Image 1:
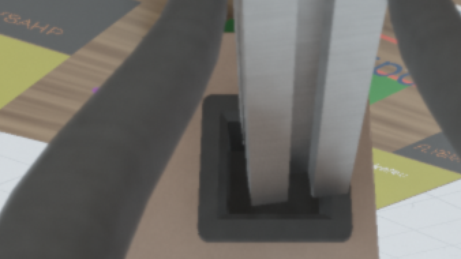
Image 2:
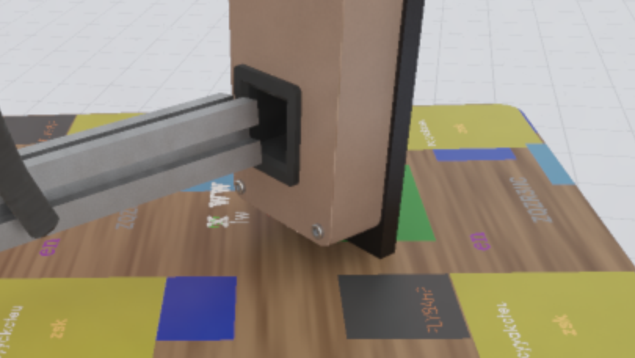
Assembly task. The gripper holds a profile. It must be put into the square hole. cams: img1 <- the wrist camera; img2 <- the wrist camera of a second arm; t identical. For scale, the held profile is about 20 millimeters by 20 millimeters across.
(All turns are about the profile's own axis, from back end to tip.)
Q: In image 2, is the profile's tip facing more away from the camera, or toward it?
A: away

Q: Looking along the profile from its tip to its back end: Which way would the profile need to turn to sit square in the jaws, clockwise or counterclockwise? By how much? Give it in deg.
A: 8° counterclockwise

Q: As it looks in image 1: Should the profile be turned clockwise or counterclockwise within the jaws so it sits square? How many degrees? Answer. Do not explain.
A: 8° clockwise
